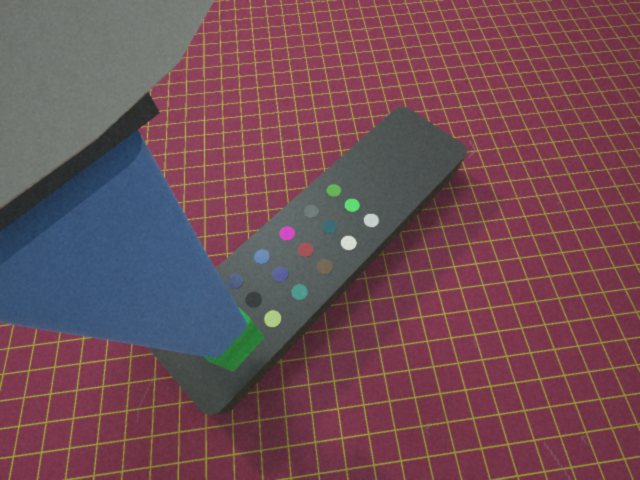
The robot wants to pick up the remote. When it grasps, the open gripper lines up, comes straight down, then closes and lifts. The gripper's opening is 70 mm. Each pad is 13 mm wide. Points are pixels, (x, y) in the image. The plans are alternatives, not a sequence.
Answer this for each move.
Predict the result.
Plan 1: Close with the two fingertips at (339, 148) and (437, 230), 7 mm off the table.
It's held firmly, and lifts cleanly.
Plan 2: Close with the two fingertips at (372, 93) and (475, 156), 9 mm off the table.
A finger catches its edge, and pushes it aside.
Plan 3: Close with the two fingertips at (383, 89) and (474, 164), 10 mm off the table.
A finger catches its edge, and pushes it aside.
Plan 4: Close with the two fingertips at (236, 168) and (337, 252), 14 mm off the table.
A finger hits the remote on the way in.
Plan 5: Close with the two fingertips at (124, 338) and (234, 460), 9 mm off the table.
It slips out as the fingers close.
